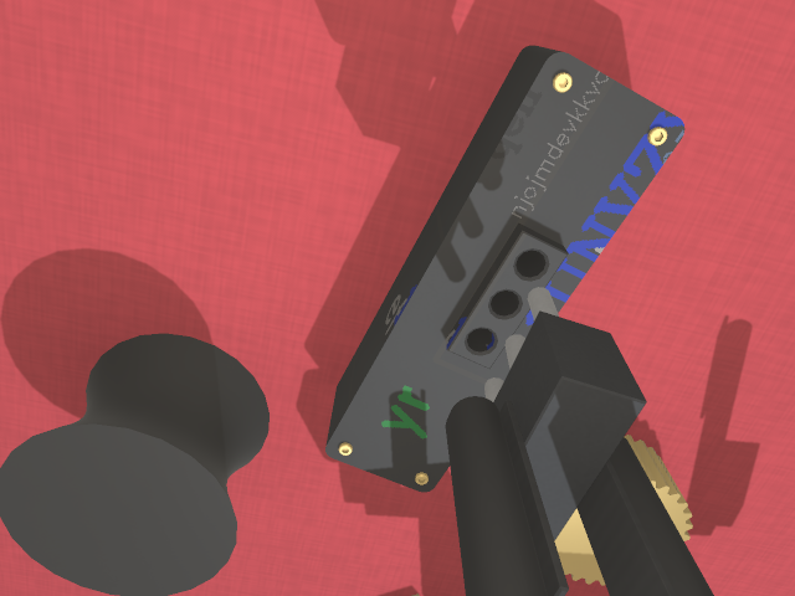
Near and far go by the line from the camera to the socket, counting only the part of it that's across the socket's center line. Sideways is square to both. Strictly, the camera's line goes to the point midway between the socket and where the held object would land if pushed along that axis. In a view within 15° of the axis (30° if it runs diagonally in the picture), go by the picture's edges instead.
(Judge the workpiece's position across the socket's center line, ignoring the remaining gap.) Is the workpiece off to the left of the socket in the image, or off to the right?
It's off to the left.

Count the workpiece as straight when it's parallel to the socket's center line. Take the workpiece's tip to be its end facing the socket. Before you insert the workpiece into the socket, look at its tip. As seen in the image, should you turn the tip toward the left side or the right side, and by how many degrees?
The left side, 3 degrees

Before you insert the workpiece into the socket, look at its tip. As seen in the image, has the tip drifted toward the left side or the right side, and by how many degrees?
The right side, 3 degrees

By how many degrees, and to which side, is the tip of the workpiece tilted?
3° to the right

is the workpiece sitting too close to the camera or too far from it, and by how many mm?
too close to the camera, 1.4 mm

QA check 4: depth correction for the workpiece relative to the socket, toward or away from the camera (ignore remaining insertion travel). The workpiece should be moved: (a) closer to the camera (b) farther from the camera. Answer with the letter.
b

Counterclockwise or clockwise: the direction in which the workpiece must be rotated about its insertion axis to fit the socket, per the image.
clockwise

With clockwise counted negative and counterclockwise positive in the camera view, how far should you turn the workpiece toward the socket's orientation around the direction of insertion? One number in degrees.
-9°

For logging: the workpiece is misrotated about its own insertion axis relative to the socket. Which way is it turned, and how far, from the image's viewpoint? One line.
counterclockwise 9 degrees
